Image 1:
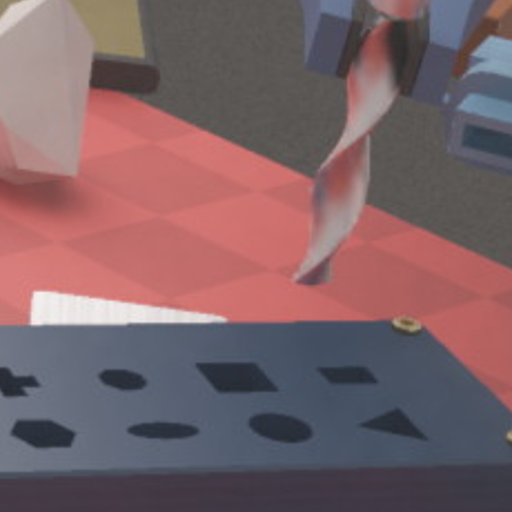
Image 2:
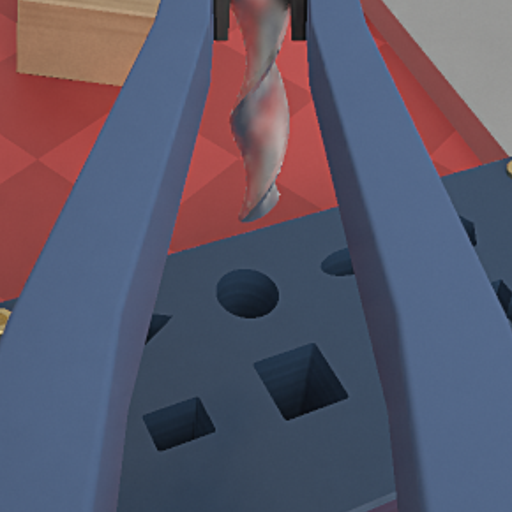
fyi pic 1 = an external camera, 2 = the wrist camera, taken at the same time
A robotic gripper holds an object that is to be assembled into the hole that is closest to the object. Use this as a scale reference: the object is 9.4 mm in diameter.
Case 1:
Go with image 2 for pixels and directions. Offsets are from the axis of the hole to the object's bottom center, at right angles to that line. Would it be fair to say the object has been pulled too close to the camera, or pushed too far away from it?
pulled
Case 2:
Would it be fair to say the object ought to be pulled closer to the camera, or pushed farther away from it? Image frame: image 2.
pushed
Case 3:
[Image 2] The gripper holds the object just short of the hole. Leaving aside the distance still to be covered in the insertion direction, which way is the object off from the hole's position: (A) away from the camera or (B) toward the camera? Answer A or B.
B
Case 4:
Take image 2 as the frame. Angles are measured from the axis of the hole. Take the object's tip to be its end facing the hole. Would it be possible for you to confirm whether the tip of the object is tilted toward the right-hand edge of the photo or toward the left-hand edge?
It is tilted toward the right-hand edge.
